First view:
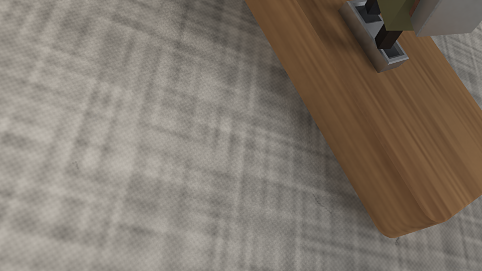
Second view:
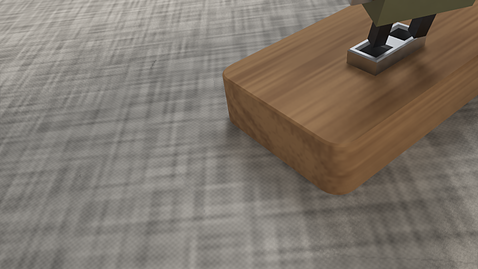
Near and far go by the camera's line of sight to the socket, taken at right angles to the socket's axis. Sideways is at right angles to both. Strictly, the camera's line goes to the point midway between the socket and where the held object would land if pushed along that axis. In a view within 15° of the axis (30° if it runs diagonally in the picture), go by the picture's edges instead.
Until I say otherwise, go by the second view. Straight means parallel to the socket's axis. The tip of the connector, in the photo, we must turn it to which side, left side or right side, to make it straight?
right

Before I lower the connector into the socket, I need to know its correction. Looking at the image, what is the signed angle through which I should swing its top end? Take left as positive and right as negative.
10°

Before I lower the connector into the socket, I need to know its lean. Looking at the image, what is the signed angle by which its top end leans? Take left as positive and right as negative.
-10°

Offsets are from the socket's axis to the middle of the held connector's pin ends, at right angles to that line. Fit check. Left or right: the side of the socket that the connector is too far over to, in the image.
Right

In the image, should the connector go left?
Yes

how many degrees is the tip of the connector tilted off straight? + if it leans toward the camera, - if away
-15°

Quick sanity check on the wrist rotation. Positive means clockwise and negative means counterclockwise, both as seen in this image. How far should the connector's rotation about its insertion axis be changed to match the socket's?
-24°

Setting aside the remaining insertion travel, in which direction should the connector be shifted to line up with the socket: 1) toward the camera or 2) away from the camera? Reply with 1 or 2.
2

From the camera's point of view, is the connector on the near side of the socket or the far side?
The near side.

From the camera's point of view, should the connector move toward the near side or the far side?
Toward the far side.
